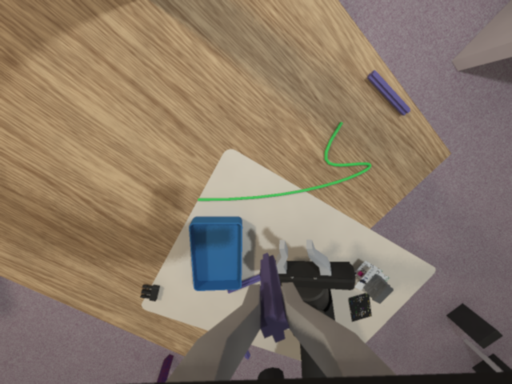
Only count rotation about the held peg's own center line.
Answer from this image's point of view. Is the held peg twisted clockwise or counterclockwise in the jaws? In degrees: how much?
counterclockwise, 19°

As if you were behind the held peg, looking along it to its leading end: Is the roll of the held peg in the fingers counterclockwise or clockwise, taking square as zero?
counterclockwise

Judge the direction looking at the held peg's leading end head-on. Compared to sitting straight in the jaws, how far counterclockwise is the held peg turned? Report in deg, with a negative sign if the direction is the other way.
-19

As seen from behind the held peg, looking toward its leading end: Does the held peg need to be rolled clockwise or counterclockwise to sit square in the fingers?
clockwise
